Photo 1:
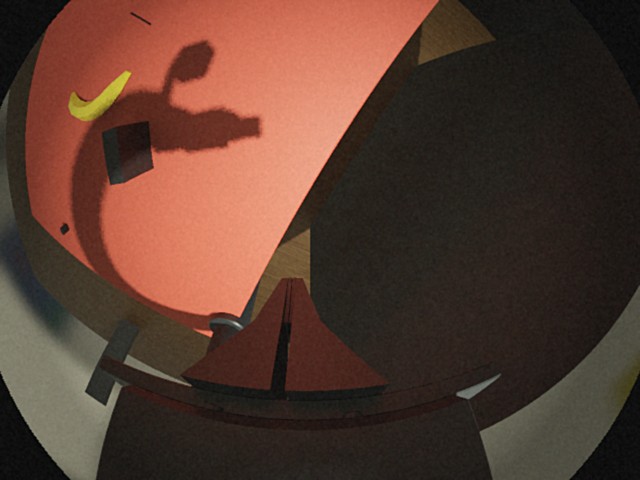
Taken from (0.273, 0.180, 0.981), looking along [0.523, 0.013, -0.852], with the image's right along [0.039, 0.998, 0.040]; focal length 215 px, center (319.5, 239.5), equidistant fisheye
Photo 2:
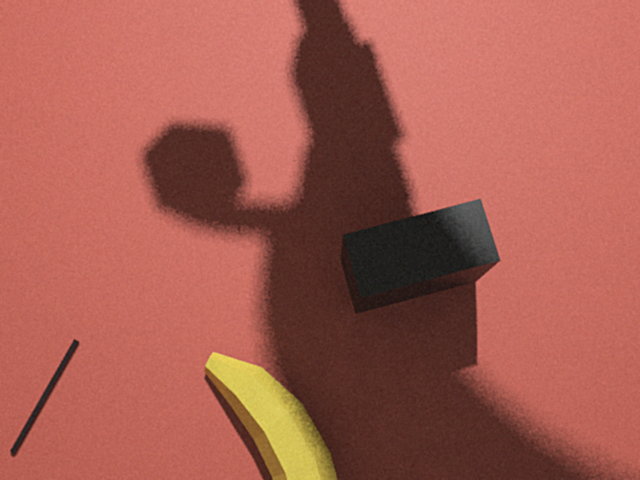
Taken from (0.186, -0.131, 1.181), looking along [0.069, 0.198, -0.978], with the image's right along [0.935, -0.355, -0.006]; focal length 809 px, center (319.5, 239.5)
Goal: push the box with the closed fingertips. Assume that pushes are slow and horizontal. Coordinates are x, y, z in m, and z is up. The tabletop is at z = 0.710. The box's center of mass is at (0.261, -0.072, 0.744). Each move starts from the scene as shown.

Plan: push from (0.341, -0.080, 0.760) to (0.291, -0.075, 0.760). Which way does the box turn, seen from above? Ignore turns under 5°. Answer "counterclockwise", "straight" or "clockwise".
straight

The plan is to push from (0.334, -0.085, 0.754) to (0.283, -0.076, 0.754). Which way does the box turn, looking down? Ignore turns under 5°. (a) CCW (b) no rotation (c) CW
b

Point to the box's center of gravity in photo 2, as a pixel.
(414, 259)
